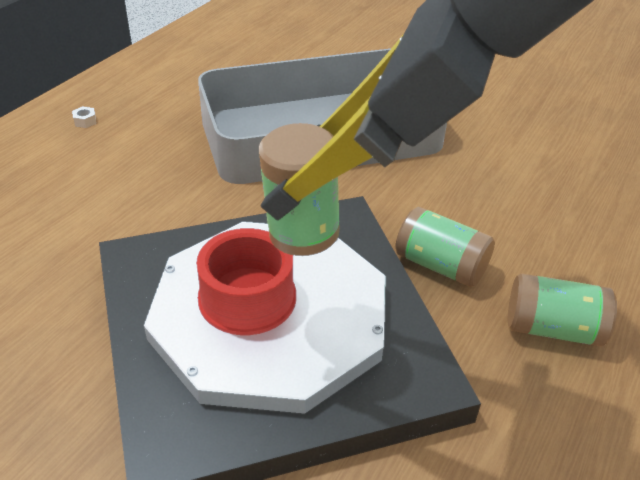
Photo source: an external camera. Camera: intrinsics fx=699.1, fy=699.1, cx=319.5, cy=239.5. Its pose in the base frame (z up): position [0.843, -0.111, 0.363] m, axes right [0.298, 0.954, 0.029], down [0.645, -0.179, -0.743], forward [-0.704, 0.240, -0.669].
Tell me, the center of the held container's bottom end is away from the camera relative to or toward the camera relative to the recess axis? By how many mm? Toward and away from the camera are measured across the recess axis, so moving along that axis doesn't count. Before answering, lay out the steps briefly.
Bottom at (304, 234), recess at (245, 259)
Gap along the axis ≈ 33.8 mm
Pushed straight in, it lands at (303, 276)
Its miss has a component of 18.8 px toward the camera
Scale that way ≈ 1.16 px/mm
Offset = 18.8 / 1.16 = 16.2 mm
Answer: toward, 16.2 mm

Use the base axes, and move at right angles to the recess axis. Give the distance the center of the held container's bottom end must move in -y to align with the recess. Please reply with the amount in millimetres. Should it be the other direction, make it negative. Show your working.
Move right ≈ -34.9 mm, along [0.24, 0.97, 0.00]
Move away from the camera ≈ 16.2 mm, along [-0.97, 0.24, 0.00]
y: -34.9 × 0.97 + 16.2 × 0.24 = -30.0 mm
Answer: 30.0

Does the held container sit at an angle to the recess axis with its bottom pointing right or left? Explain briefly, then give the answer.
Bottom at (304, 234)
50 mm back along its center line: (299, 162)
If it were straight, that would be at (305, 161)
The difference has a component of 6.7 px left
At about 1.94 px/mm, that's 6.7 / 1.94 = 3.5 mm
Its tail end leans asin(3.5 / 50) = 4° that way, so its bottom points right
Answer: right

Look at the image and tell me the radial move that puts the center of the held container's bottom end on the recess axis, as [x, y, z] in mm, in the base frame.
[-24.0, -30.0, 0.0]

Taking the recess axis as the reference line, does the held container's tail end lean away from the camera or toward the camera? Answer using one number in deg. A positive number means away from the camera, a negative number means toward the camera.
-1

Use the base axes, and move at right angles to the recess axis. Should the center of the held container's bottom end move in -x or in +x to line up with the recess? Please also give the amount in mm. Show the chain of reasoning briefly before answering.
Move right ≈ -34.9 mm, along [0.24, 0.97, 0.00]
Move away from the camera ≈ 16.2 mm, along [-0.97, 0.24, 0.00]
x: -34.9 × 0.24 + 16.2 × -0.97 = -24.1 mm
Answer: -x, 24.1 mm

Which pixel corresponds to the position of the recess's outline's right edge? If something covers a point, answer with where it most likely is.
(282, 258)

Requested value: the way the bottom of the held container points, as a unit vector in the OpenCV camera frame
[0.04, 0.73, 0.69]

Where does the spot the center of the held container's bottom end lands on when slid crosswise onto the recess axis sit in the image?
(242, 216)

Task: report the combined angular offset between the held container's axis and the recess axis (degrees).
4°
